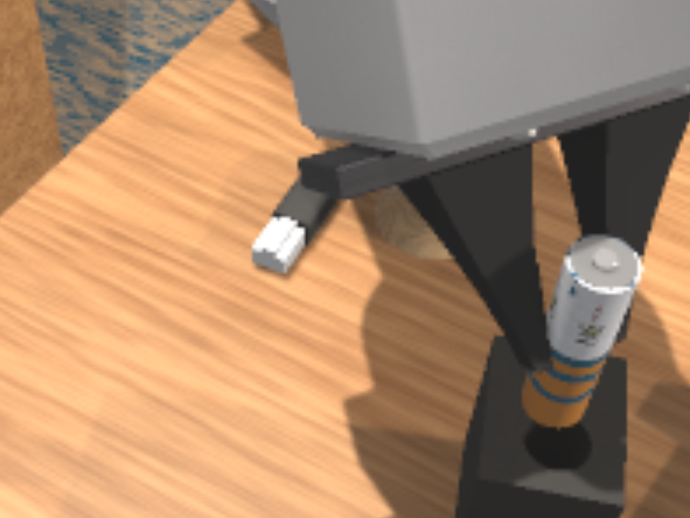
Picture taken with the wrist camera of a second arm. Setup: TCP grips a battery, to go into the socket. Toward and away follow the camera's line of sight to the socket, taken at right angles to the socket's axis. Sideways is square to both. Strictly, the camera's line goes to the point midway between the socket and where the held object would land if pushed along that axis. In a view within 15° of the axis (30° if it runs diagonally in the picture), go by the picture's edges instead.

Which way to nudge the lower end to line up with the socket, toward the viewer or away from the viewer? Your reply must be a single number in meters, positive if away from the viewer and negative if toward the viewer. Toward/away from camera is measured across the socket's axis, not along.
-0.003
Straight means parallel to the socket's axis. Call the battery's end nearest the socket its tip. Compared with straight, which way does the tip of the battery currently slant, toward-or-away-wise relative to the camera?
Away from the camera
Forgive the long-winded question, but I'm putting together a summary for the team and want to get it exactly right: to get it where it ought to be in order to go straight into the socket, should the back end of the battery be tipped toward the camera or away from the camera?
Away
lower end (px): (552, 401)
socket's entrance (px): (557, 441)
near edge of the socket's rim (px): (547, 468)
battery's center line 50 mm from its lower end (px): (604, 262)
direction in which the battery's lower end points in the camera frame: [-0.02, 0.61, 0.80]
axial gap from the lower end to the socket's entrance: 0.010 m
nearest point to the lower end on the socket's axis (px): (566, 418)
